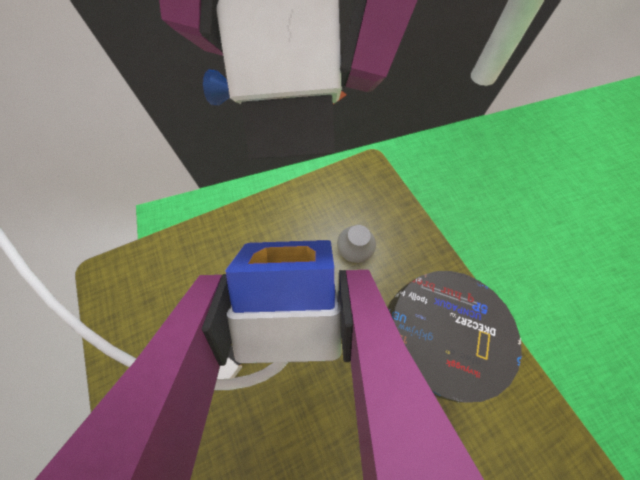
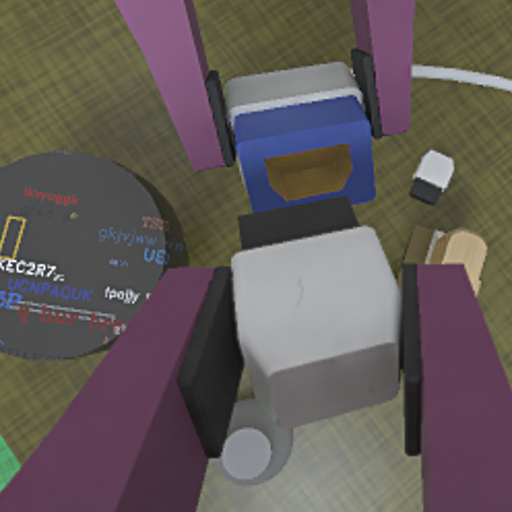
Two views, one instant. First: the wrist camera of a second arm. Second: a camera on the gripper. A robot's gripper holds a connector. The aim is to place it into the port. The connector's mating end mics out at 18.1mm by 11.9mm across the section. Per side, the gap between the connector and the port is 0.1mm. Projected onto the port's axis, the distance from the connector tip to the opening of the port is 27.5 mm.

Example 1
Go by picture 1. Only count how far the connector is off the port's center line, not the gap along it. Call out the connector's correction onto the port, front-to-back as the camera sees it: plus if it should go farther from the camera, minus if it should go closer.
+8.3 mm
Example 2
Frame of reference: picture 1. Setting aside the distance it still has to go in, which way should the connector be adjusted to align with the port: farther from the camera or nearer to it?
Farther
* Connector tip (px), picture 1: [294, 155]
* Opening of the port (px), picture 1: [284, 254]
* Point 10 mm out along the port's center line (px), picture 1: [281, 220]
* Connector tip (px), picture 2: [297, 231]
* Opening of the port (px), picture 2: [311, 173]
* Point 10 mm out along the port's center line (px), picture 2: [318, 200]
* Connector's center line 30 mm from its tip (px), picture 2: [334, 376]
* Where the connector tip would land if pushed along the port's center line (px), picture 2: [279, 149]
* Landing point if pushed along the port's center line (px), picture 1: [301, 264]
